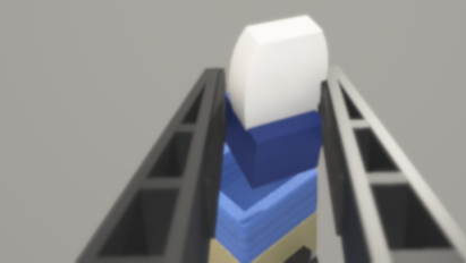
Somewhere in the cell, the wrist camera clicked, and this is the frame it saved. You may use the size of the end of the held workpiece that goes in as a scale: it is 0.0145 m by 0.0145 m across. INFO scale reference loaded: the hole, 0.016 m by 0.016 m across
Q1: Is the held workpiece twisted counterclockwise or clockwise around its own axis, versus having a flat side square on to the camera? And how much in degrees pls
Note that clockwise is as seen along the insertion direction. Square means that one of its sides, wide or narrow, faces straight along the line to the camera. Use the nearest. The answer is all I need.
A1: counterclockwise, 32 degrees
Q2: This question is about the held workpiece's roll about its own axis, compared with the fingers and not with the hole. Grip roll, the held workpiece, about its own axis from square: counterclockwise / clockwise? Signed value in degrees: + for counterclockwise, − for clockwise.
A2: +26
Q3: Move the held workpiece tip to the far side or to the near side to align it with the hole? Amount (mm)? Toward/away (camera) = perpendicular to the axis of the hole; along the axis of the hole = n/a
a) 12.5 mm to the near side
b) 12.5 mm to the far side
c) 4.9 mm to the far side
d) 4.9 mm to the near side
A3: c
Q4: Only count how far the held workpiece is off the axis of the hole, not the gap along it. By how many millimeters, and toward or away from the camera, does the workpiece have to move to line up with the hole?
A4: 4.9 mm away from the camera.
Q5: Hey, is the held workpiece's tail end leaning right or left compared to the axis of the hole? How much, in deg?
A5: right, 6 degrees
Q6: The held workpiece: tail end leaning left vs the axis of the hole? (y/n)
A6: no
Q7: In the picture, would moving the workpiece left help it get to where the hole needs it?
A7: Yes
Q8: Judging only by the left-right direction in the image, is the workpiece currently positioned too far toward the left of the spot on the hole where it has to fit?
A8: No
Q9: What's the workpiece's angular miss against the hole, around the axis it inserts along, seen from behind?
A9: 16 degrees clockwise
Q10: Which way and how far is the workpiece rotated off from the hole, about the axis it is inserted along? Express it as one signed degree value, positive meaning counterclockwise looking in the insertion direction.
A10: -16°
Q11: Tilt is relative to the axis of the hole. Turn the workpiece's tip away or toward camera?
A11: toward
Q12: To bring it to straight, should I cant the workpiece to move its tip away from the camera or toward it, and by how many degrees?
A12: Tip toward the camera, 6°
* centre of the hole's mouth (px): (248, 171)
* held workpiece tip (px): (268, 154)
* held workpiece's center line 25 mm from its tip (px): (281, 51)
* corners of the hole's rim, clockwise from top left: (196, 170), (252, 137), (301, 171), (244, 211)
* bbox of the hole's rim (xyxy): [196, 137, 301, 211]
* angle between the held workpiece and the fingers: 84 degrees
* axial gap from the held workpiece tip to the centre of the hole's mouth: 8.3 mm
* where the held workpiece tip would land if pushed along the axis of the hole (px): (269, 186)
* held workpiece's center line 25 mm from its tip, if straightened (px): (265, 44)
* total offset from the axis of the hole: 6.5 mm
